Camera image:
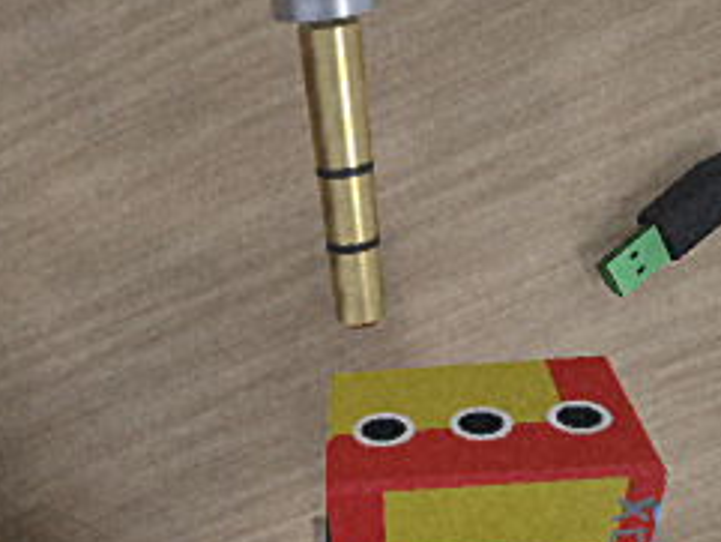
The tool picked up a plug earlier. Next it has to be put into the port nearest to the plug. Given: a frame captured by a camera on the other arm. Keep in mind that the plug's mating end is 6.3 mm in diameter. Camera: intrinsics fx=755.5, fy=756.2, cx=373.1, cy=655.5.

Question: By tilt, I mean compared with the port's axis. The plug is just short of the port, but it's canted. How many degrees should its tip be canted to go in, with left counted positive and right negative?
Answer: +3°

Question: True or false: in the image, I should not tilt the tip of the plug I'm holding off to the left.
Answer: False

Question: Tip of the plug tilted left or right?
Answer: Right

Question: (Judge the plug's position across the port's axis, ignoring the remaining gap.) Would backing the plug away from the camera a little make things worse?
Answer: No

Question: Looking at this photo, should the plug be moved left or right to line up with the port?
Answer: It should be moved right.

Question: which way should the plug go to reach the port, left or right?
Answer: right
